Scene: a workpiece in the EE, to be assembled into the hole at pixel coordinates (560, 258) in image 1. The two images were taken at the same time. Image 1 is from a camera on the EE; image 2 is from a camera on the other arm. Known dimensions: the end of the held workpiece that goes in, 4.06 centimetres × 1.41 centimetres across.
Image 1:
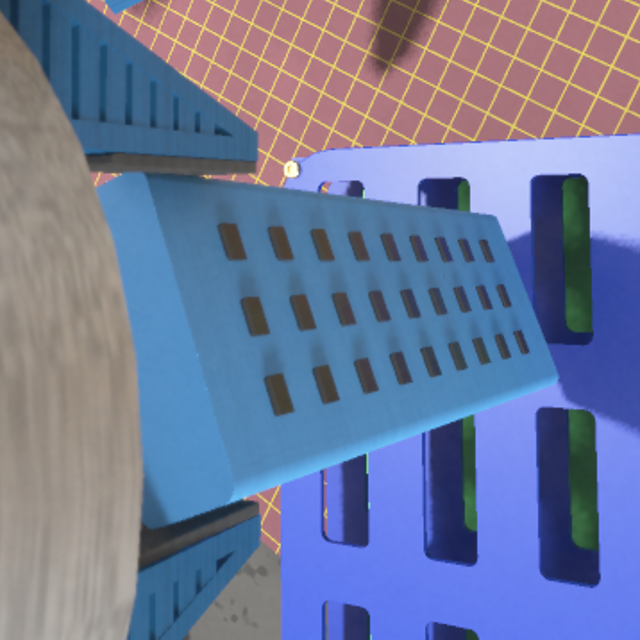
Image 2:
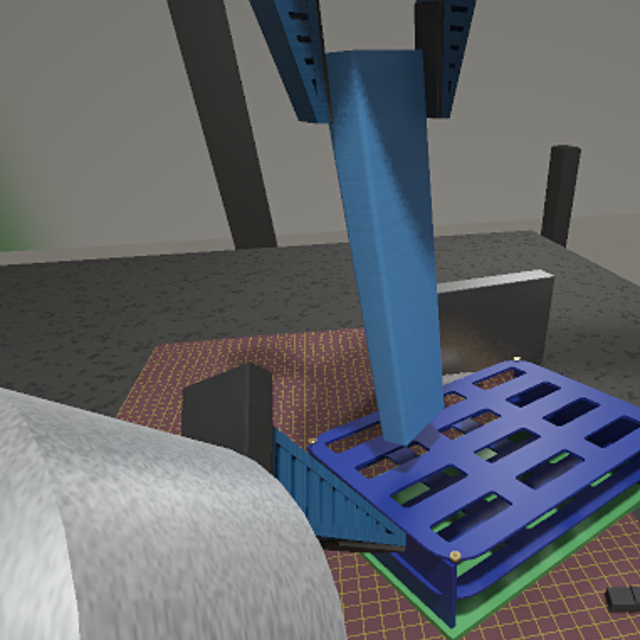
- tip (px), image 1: (499, 305)
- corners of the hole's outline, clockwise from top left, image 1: (529, 175), (588, 173), (593, 346), (533, 342)
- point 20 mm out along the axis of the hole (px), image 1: (534, 262)
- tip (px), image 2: (414, 422)
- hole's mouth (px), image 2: (393, 458)
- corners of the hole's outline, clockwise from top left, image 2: (352, 467), (414, 439), (431, 450), (369, 480)
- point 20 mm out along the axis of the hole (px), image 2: (389, 424)
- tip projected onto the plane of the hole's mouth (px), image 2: (416, 458)
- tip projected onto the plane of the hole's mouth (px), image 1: (530, 298)

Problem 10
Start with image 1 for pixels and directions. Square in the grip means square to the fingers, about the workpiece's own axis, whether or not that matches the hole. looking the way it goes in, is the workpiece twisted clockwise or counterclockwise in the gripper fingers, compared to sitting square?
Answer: counterclockwise

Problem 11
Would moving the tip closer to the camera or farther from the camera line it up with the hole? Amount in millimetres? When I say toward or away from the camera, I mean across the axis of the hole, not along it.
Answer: closer, 9.9 mm

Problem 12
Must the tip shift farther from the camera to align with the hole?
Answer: no

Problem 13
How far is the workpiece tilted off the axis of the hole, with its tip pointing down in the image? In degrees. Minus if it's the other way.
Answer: 3

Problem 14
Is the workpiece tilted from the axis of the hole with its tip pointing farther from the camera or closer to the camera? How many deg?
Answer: farther, 2 degrees

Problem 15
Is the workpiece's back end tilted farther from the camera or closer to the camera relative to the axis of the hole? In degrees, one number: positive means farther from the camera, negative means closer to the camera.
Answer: -2

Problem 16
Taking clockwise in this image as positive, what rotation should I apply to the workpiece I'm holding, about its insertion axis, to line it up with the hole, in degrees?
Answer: +22°

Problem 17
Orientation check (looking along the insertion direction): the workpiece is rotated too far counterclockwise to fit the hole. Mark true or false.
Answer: True
